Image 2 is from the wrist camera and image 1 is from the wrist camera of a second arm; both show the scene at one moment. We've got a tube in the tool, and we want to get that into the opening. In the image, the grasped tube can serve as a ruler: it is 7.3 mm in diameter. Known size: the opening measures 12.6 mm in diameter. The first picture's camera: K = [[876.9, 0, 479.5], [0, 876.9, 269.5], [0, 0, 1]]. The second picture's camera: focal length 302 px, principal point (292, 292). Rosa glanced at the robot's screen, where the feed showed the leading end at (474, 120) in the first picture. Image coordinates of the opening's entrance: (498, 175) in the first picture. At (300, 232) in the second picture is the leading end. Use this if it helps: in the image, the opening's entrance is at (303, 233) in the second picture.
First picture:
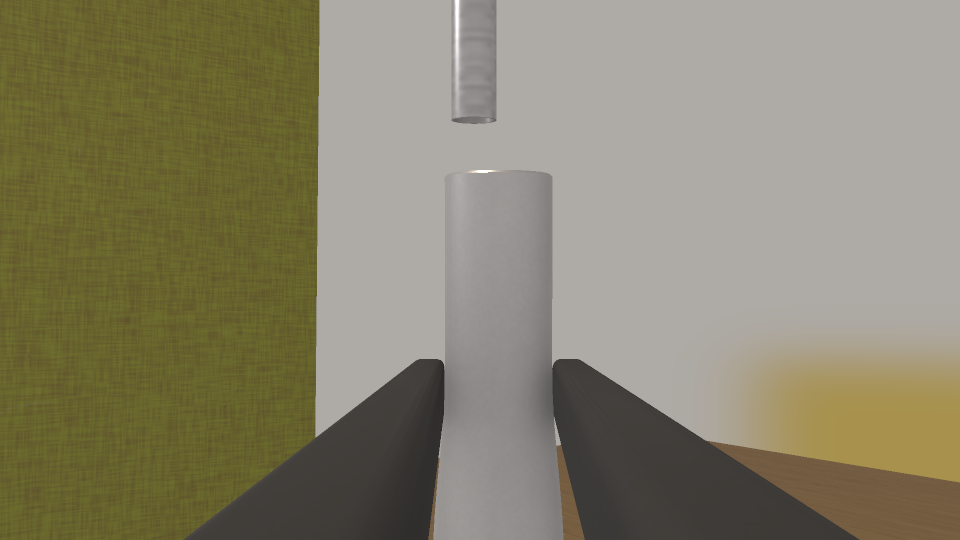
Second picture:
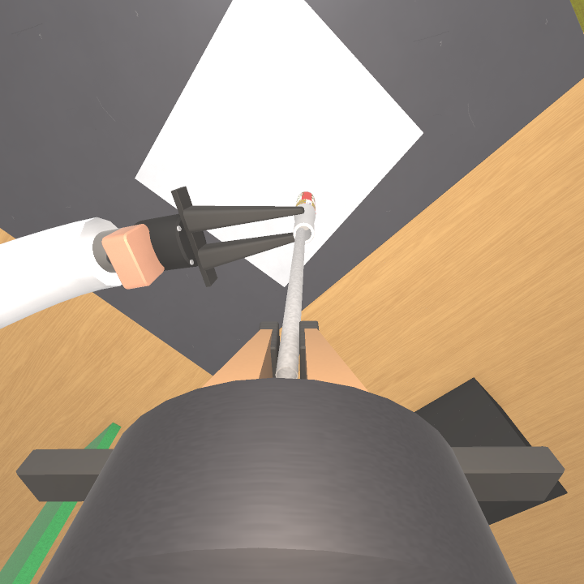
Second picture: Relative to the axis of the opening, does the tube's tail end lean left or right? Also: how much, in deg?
0°
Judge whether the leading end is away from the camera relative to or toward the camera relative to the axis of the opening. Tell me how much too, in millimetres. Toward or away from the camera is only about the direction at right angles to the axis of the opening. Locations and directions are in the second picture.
toward, 3.5 mm
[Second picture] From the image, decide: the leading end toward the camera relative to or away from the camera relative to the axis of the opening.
toward
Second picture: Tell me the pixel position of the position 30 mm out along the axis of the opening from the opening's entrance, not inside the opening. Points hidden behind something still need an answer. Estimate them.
(302, 245)
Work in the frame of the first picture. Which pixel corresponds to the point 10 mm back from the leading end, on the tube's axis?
(474, 57)
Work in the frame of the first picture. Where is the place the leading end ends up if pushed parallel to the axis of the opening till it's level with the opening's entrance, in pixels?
(474, 174)
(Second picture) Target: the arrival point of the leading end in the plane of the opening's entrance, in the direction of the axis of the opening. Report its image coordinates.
(301, 229)
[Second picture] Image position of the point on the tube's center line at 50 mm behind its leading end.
(298, 255)
